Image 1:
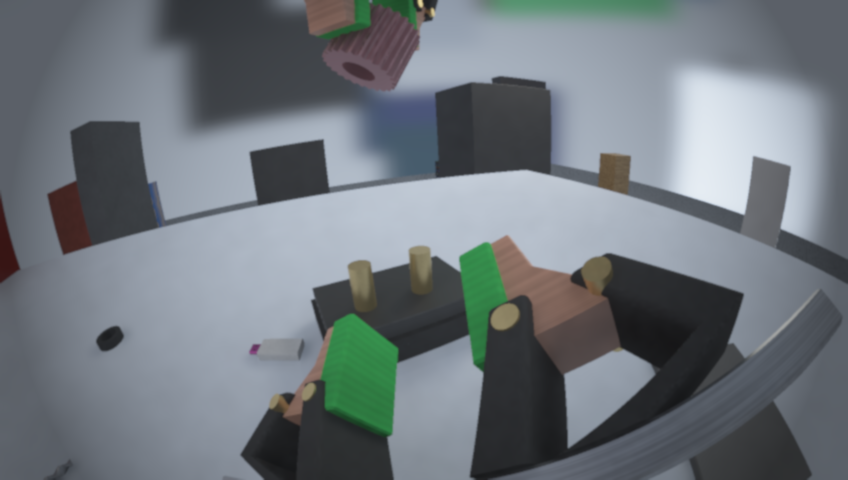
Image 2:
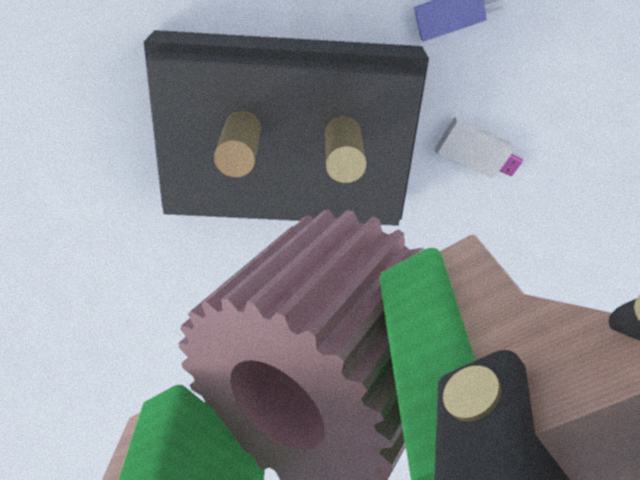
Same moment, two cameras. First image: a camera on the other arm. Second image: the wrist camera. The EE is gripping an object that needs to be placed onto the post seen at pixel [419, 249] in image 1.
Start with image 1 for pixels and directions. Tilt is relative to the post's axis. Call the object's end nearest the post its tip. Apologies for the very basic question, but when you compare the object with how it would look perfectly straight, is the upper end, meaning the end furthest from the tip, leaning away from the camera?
Yes

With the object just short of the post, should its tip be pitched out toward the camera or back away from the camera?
Back away from the camera

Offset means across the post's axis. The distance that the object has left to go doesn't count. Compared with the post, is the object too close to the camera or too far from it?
Too close

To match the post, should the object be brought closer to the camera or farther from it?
Farther
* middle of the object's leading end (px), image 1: [358, 71]
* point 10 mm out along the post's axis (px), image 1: [418, 232]
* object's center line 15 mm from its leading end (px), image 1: [375, 41]
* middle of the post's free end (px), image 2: [234, 159]
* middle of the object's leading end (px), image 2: [361, 303]
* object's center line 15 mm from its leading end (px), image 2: [308, 366]
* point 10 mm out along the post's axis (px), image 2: [230, 174]
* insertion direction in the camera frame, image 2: [0.00, -0.56, 0.83]
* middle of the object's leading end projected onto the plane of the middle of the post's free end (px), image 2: [340, 100]
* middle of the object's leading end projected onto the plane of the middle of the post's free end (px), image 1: [378, 279]

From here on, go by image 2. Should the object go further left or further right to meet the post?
left

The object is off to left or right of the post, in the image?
Right
